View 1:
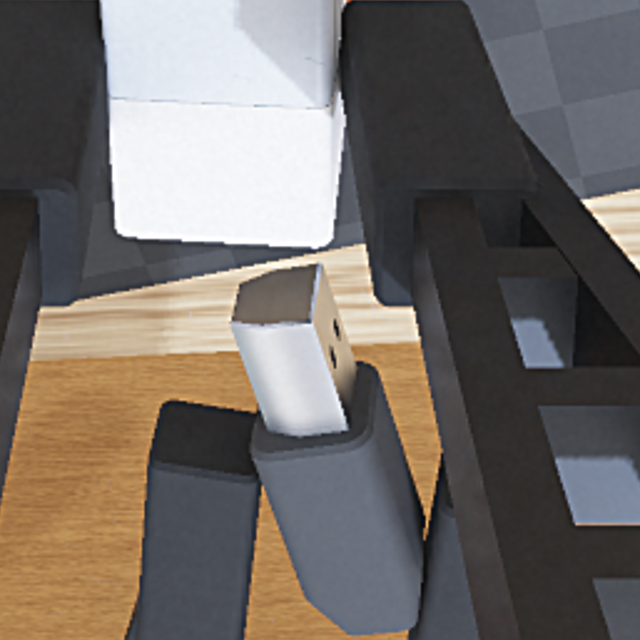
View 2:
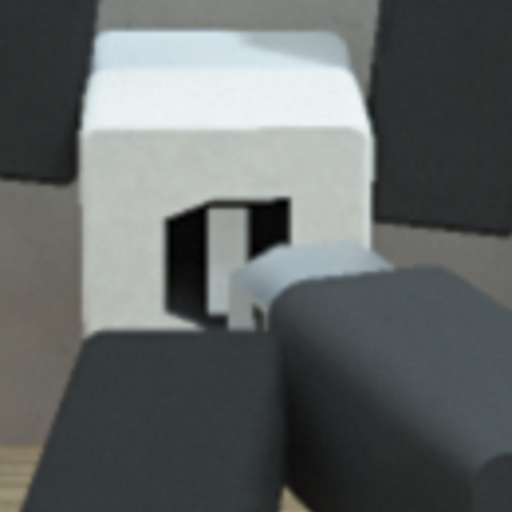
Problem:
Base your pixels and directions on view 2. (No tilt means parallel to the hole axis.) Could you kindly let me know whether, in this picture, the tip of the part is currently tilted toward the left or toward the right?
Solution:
The tip is tilted toward the left.

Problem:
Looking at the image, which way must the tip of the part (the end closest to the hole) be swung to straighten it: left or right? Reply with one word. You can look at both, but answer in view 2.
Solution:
right

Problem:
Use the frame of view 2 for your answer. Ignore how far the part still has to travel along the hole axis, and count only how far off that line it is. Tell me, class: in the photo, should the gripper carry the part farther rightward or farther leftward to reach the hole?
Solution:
It should carry it farther leftward.
